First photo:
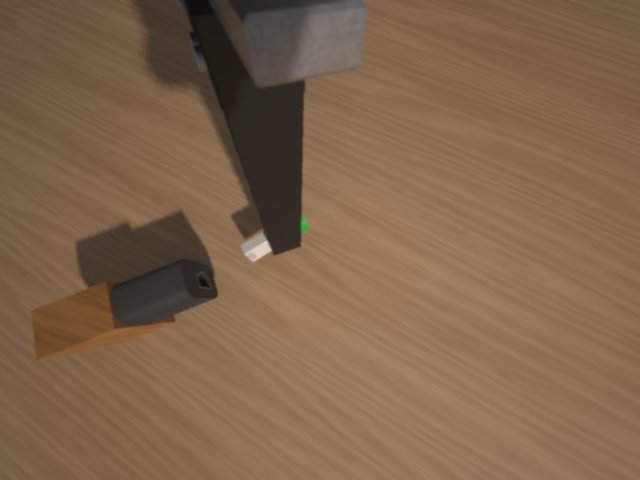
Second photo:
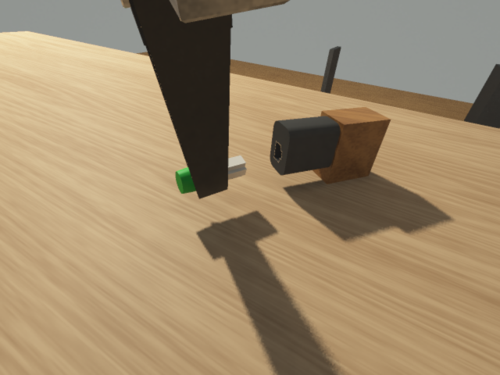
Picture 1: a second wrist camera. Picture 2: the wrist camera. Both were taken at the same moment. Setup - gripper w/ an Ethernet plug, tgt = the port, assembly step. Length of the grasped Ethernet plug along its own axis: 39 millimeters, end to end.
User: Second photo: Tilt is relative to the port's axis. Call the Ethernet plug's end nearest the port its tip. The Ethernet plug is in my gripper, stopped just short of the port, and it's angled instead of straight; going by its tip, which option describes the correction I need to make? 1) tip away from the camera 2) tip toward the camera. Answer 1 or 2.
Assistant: 2
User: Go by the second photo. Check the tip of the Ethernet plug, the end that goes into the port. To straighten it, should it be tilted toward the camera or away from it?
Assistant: Toward the camera
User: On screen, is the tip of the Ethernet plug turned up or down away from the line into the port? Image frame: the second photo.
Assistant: up
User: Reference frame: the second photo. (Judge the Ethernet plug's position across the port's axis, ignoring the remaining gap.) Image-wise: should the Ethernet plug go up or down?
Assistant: Up
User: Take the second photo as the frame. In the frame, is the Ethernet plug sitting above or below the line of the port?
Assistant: Below
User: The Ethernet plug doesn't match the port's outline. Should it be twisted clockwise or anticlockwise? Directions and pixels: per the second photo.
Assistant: anticlockwise
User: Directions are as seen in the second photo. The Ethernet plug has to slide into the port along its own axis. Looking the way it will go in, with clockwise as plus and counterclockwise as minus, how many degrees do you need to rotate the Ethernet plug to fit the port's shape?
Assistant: -16°
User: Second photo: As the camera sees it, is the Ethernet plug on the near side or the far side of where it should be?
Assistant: the near side
